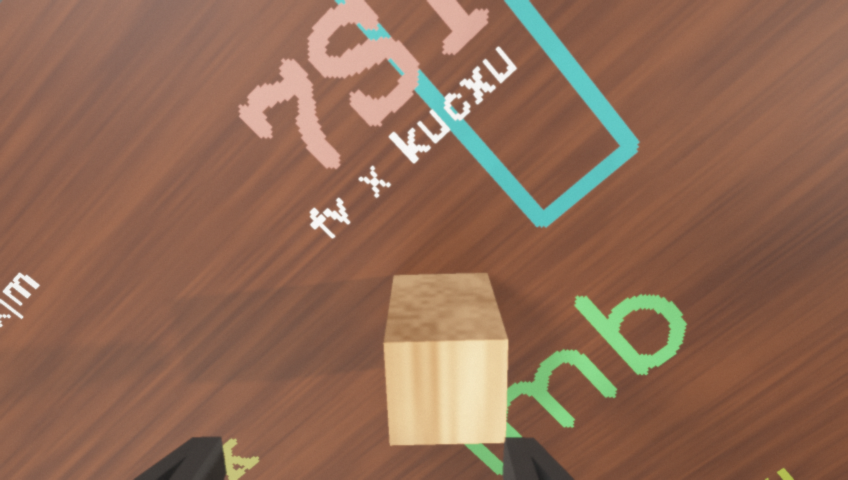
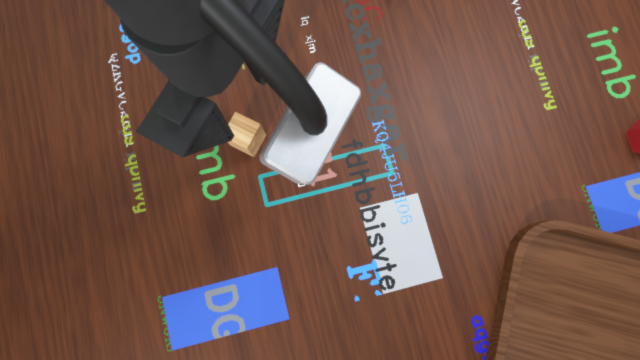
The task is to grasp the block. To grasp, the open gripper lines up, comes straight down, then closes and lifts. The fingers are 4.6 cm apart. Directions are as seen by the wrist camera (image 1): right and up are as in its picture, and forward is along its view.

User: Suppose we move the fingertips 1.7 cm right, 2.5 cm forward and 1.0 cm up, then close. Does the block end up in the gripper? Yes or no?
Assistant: Yes
